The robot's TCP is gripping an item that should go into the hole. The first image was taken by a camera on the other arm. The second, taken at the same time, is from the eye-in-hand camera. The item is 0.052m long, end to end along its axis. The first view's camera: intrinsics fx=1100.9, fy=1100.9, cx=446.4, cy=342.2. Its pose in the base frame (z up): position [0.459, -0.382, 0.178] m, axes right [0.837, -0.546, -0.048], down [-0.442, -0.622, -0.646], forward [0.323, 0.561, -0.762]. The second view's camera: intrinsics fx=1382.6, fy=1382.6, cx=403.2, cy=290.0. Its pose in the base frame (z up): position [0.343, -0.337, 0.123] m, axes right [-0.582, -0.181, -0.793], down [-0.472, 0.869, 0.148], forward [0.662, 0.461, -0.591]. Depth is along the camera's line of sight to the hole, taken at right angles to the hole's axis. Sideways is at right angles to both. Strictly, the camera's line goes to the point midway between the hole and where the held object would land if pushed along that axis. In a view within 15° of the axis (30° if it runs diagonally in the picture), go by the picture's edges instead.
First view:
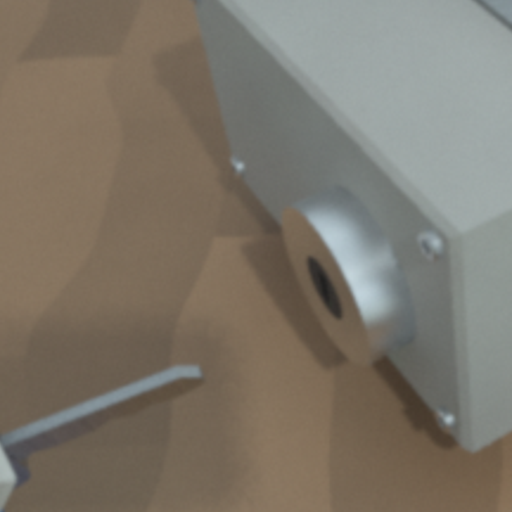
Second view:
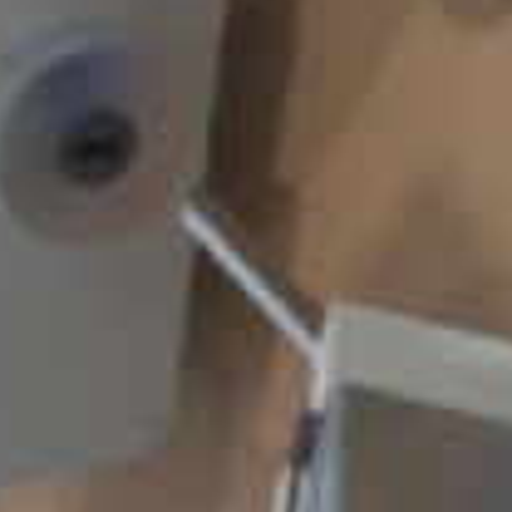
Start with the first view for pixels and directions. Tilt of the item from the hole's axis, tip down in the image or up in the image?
Down
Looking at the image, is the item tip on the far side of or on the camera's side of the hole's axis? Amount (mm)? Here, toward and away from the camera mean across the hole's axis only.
Camera's side, 4 mm
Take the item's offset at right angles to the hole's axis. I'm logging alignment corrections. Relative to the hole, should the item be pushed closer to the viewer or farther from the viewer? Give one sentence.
It should be pushed farther from the viewer.
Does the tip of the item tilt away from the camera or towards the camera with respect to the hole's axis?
Towards
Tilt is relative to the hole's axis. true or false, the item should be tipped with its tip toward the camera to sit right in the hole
false
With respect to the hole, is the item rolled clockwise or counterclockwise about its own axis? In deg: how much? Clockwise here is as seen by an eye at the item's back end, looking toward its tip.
Can't tell exactly from this view: probably between 26.0° clockwise and 3.0° counterclockwise. A closer look or another angle would help.
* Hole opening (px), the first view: (324, 287)
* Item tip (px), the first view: (202, 374)
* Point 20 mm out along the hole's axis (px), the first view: (221, 338)
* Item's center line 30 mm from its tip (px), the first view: (32, 441)
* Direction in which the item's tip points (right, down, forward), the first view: [0.93, -0.37, 0.01]
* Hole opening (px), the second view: (97, 148)
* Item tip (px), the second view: (189, 193)
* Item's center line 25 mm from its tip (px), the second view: (310, 322)
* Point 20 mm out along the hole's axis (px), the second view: (163, 209)
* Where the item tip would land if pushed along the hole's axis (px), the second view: (100, 114)
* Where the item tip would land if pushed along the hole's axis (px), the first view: (339, 305)
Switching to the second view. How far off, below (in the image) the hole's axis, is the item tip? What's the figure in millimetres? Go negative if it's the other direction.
-4
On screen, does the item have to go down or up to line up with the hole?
Down
